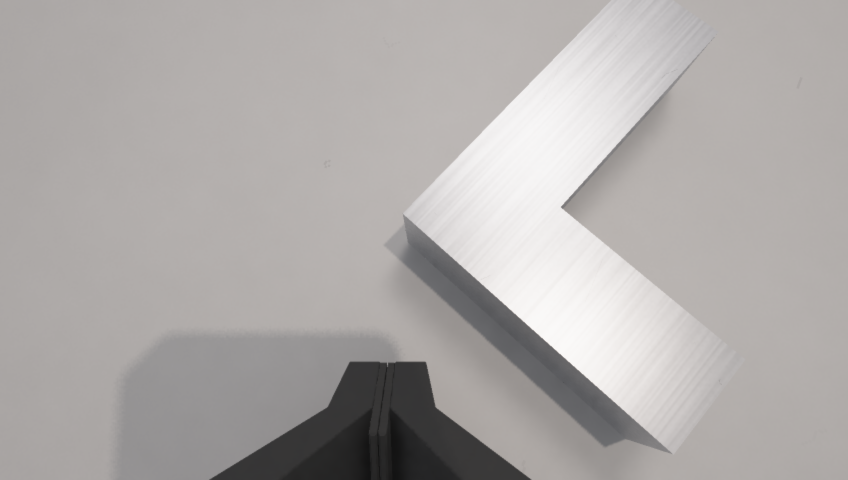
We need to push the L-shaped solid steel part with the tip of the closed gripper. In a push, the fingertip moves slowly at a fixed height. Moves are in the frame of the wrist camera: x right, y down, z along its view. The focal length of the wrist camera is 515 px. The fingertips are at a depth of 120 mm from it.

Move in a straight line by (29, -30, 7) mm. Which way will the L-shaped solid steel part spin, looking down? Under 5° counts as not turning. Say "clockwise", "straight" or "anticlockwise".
straight

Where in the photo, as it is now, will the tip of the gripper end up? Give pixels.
(508, 270)
